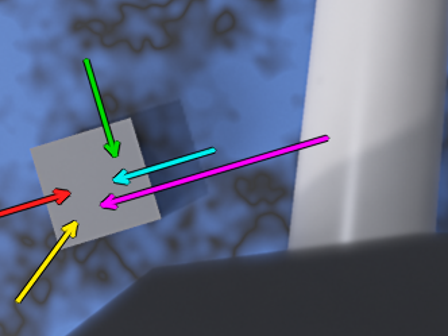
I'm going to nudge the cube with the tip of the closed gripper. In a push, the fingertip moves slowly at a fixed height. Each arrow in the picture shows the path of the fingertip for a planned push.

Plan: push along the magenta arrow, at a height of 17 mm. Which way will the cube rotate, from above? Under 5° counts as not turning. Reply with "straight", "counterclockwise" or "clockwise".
clockwise
